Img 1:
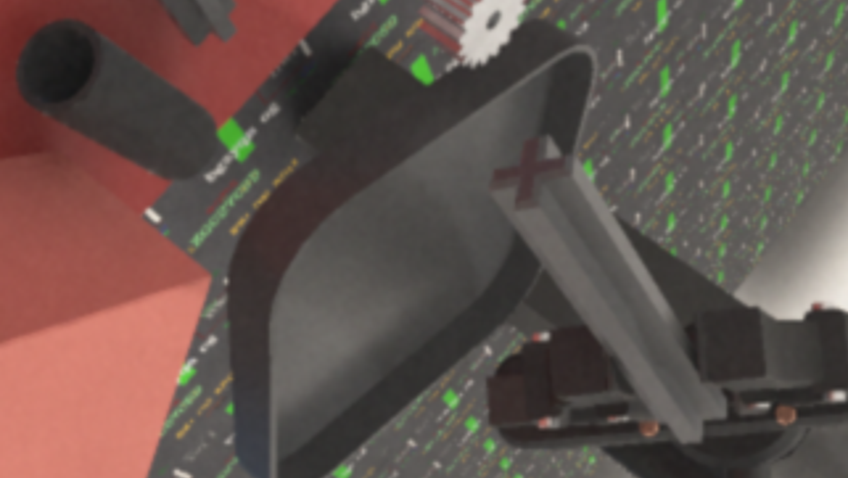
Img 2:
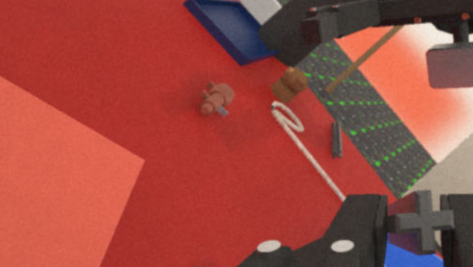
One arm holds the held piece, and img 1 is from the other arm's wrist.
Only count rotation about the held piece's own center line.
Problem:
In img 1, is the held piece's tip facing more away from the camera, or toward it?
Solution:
toward
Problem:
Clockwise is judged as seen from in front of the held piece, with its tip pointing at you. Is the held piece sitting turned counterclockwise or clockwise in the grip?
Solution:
clockwise
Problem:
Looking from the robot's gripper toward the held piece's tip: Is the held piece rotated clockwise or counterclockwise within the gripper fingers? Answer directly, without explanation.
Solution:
counterclockwise
